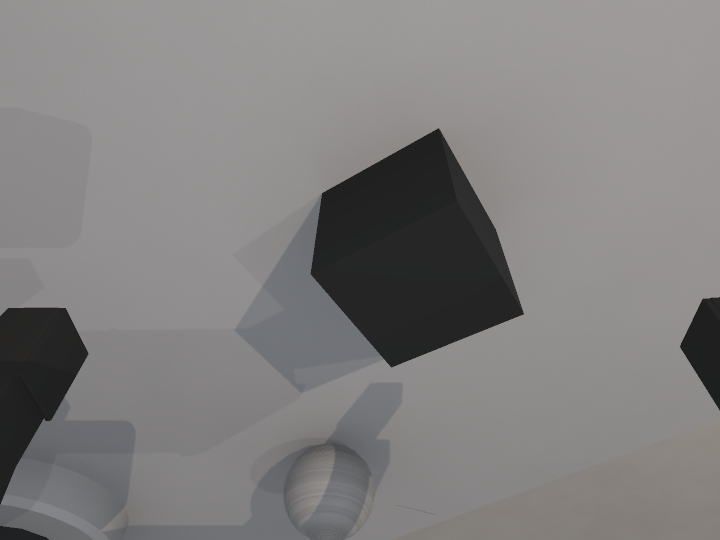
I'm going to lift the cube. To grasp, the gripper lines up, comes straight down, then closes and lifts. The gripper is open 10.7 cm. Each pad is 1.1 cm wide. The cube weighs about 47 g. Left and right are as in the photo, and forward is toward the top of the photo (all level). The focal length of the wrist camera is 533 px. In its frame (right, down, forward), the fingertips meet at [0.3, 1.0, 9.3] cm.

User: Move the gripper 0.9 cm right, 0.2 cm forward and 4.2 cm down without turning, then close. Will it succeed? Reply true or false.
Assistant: false

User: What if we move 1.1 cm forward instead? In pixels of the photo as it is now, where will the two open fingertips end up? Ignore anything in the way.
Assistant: [56, 282] and [716, 271]

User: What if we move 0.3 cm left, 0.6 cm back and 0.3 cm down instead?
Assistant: [80, 342] and [652, 335]

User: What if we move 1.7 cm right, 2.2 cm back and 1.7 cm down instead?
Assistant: [217, 348] and [694, 342]

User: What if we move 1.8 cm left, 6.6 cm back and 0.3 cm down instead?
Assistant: [98, 505] and [515, 504]

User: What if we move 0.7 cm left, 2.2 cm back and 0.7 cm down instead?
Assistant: [92, 384] and [599, 379]
